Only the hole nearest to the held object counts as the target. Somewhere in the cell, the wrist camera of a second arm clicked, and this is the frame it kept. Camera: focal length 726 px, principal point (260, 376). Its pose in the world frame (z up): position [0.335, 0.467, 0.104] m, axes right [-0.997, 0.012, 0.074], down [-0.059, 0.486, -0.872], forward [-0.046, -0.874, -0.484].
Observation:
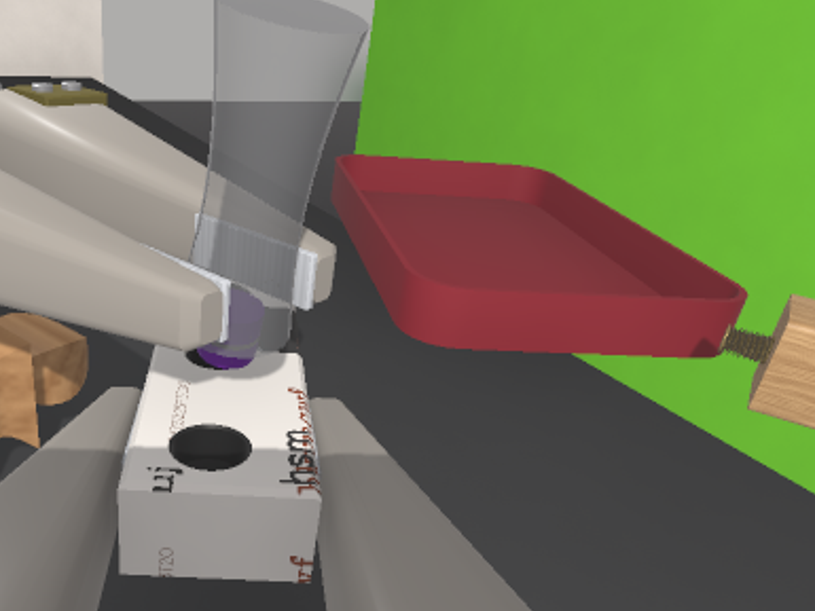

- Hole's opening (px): (218, 354)
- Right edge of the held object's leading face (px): (253, 355)
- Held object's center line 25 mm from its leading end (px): (252, 215)
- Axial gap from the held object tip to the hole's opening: 0.005 m
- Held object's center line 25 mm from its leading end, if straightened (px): (233, 202)
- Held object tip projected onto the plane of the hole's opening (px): (224, 380)
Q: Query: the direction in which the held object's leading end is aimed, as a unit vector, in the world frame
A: [0.11, -0.16, -0.98]
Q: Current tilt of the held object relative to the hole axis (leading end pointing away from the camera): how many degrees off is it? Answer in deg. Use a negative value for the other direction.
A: 10
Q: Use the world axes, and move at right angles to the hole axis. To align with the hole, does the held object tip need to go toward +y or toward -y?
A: -y
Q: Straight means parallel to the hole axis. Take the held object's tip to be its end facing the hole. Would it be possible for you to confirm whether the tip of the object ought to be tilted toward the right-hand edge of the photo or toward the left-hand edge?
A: It ought to be tilted toward the right-hand edge.
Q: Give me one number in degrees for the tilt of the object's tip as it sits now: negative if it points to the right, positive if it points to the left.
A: +6°
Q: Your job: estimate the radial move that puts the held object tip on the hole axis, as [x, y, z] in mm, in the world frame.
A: [1.4, -9.8, -0.1]
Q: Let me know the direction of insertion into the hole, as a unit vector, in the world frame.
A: [0.00, 0.01, -1.00]
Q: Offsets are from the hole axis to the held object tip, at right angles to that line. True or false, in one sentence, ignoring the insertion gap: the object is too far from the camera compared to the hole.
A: False, it is not too far from the camera.
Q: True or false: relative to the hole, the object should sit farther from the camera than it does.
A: True
